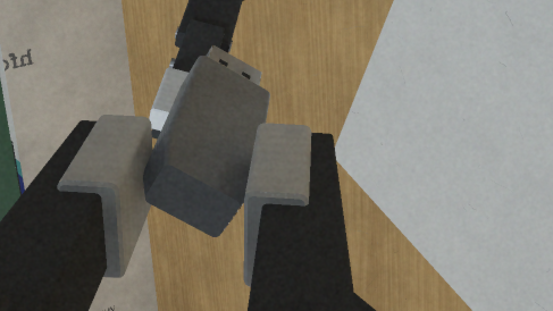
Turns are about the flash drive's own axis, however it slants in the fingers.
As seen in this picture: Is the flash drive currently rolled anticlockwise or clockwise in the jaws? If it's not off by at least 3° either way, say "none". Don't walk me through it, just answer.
Clockwise

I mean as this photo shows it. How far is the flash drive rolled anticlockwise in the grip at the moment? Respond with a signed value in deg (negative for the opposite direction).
-29

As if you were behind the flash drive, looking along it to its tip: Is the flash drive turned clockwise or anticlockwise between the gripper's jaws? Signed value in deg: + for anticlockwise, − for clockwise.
-29
